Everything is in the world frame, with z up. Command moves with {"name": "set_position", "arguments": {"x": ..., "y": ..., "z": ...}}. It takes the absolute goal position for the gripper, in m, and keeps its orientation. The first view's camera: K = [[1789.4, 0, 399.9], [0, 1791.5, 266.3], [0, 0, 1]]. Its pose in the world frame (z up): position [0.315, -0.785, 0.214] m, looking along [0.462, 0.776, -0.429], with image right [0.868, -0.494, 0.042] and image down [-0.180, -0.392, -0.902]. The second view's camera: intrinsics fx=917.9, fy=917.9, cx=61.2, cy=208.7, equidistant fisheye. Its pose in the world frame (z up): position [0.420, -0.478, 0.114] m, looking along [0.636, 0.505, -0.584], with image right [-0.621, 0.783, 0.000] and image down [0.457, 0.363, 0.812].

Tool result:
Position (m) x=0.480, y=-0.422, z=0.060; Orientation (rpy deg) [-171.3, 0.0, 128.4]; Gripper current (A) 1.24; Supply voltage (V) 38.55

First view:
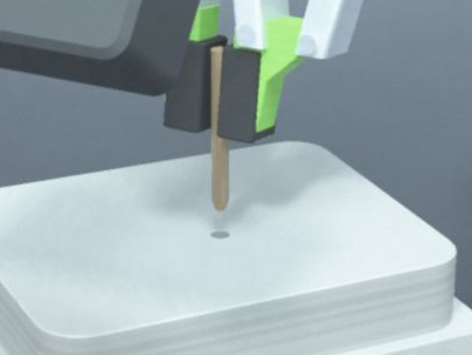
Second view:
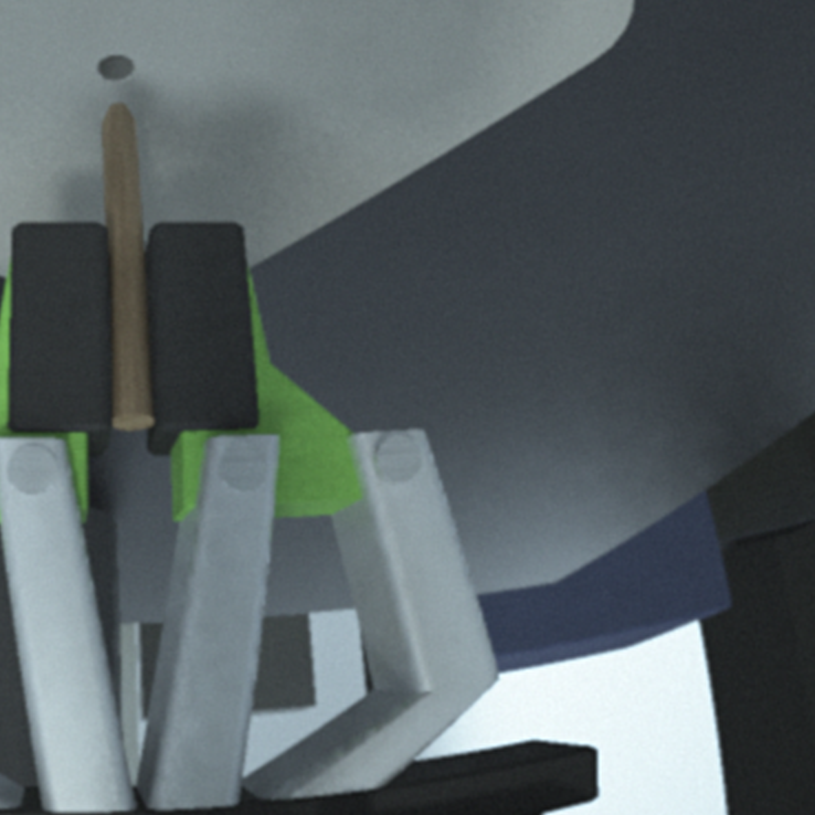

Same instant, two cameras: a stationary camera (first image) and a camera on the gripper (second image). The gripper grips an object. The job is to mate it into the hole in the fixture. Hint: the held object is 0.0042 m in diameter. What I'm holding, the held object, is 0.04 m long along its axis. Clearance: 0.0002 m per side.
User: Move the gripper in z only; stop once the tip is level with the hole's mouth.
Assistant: {"name": "set_position", "arguments": {"x": 0.480, "y": -0.422, "z": 0.053}}
